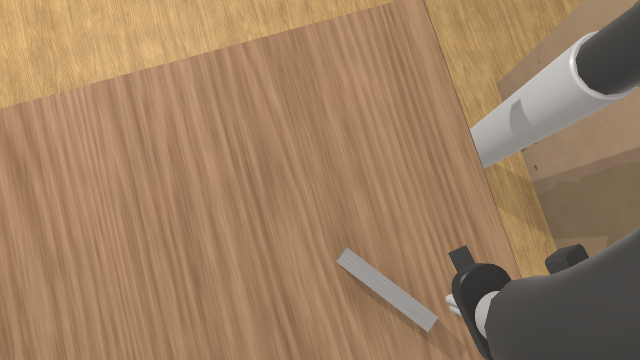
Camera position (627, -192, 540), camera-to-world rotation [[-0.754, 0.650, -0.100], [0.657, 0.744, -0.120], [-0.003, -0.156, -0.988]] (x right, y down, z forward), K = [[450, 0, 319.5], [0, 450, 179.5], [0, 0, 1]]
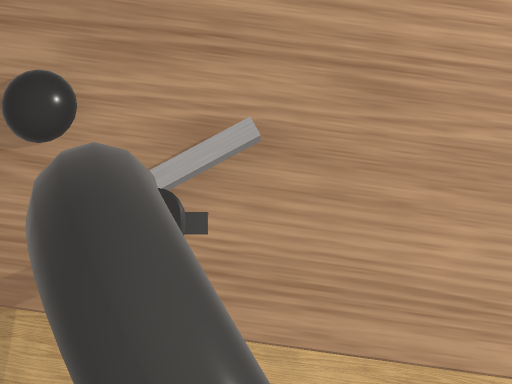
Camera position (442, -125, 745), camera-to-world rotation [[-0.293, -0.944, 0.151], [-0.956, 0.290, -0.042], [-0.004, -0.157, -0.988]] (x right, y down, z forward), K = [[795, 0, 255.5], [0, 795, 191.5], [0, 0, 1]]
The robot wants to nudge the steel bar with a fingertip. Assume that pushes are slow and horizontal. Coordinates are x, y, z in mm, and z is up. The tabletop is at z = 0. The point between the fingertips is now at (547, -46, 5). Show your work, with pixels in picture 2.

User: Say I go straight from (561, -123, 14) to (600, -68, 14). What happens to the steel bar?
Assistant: Center of mass: (196, 160)
Path: (219, 195) to (151, 173)
Looking along the push, its line passes 25 mm left of the center of mass.
Pushing on the left turns it clockwise.
Answer: It slides, and turns clockwise by about 25° (seen from above).
